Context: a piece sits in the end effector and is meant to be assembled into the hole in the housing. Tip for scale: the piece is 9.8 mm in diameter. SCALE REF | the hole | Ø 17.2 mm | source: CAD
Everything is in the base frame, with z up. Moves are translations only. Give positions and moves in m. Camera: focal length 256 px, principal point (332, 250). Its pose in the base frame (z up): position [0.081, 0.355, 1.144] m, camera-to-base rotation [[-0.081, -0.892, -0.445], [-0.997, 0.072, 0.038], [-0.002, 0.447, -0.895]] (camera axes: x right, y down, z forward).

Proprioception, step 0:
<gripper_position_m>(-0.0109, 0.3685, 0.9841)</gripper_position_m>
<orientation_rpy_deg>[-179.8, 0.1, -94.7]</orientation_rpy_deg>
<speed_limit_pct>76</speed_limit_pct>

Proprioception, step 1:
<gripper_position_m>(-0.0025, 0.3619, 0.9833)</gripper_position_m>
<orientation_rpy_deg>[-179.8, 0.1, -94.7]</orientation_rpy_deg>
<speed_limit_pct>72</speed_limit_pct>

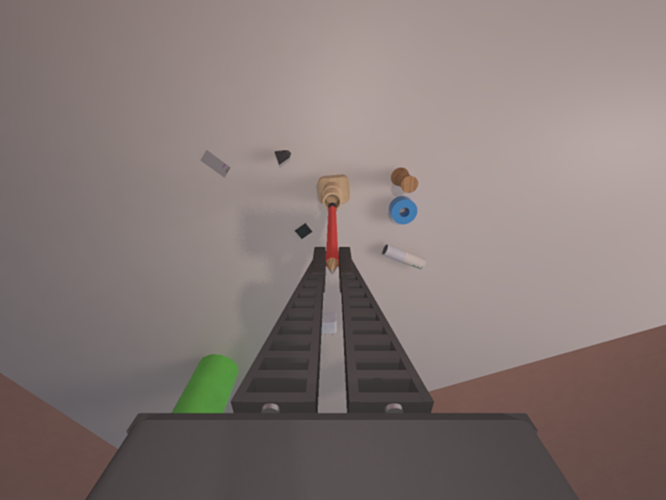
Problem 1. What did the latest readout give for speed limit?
72%
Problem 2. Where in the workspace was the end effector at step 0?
(-0.0109, 0.3685, 0.9841)
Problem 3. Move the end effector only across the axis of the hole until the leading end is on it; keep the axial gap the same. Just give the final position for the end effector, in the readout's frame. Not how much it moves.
(0.0005, 0.3617, 0.9833)
